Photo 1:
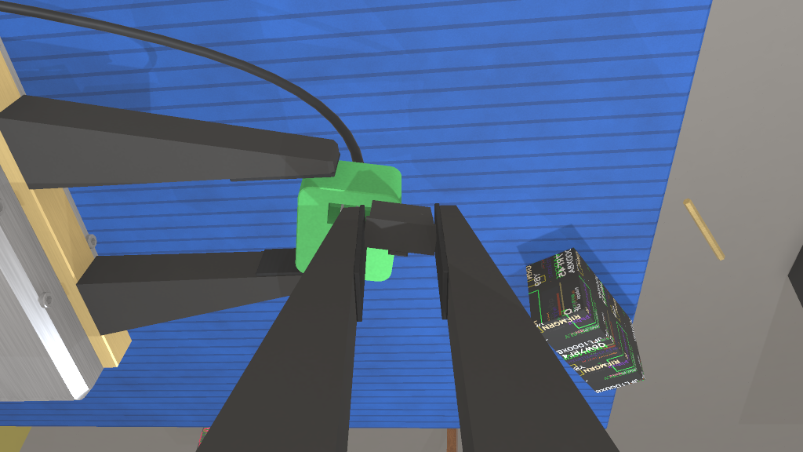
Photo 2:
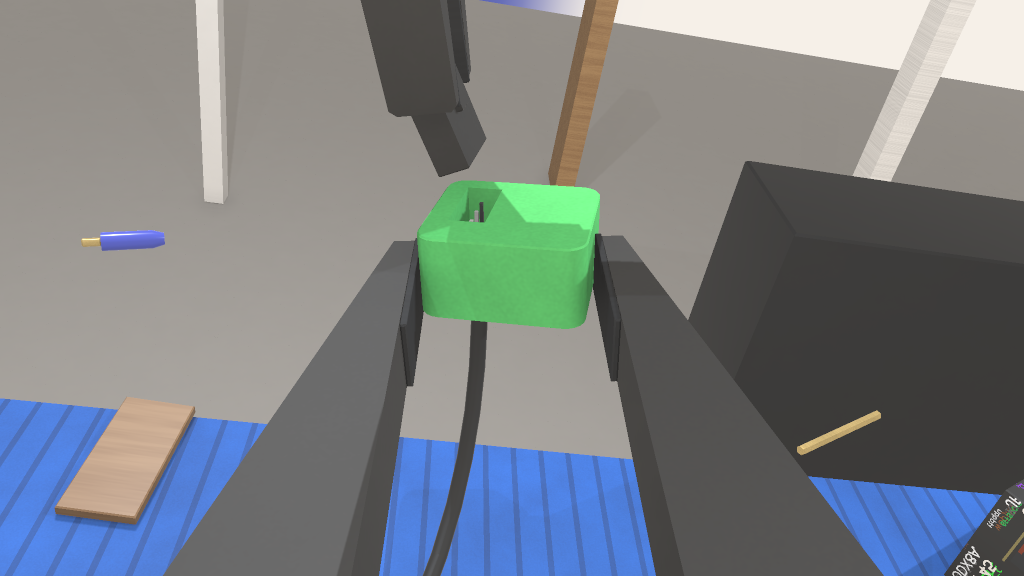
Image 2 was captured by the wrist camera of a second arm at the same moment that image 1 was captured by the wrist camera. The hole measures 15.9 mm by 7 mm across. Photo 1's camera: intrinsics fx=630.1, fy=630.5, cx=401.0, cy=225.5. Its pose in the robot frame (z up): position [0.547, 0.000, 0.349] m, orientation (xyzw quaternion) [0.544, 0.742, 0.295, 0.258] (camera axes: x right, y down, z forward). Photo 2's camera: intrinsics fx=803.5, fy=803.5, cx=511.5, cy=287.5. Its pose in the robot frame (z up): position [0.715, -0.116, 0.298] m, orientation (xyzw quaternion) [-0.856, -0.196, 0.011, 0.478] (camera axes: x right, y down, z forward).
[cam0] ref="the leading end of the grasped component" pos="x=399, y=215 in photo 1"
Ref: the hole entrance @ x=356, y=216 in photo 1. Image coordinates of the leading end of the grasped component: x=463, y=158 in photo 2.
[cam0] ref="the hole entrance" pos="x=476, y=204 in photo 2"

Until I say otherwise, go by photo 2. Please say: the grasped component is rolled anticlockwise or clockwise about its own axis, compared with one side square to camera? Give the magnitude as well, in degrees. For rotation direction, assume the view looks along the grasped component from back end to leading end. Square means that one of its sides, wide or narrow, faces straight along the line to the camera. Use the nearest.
clockwise, 21.6 degrees

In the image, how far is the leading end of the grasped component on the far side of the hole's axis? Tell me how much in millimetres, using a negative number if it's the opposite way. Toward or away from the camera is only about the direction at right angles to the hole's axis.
12.5

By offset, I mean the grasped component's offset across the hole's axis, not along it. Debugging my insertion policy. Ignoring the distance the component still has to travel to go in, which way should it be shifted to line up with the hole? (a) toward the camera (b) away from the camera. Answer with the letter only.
a

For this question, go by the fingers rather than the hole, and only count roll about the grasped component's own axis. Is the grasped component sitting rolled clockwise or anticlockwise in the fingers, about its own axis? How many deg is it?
clockwise, 8.6 degrees

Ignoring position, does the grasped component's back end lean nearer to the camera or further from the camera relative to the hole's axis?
further

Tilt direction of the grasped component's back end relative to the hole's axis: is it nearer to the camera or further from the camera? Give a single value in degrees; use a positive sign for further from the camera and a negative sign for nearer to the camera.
3.7

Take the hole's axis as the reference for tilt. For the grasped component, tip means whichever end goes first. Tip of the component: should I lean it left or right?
Left.

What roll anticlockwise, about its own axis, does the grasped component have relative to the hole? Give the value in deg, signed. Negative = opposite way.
-0.2

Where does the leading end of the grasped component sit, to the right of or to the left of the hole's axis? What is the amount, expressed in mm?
left, 2.0 mm

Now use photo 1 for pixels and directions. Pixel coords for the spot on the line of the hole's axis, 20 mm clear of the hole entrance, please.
x=351, y=261

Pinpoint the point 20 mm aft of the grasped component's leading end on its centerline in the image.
x=400, y=235

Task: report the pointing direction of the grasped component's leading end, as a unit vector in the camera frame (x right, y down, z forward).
[-0.01, -0.25, 0.97]

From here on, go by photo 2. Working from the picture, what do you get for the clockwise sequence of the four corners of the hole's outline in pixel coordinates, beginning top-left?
x=468, y=187, x=502, y=189, x=484, y=222, x=447, y=220

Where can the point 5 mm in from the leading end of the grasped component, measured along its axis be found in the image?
x=454, y=135

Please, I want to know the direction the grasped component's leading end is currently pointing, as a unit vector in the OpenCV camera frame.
[0.37, 0.83, 0.42]

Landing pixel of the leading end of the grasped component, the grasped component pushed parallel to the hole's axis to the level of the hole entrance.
x=464, y=180

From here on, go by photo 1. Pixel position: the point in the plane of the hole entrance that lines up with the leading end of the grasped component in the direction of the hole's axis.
x=400, y=205

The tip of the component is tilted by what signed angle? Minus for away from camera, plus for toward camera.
-20.8°
